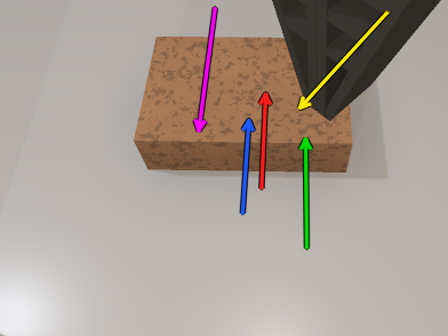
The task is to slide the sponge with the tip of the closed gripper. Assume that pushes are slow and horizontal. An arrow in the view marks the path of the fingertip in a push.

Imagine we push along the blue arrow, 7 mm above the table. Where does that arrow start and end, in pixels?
From [242, 212] to [248, 120]

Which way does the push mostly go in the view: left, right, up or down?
up

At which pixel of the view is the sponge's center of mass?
[248, 102]

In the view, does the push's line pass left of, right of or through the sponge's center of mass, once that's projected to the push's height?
Through it

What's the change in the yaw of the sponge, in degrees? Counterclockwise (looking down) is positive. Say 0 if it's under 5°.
0
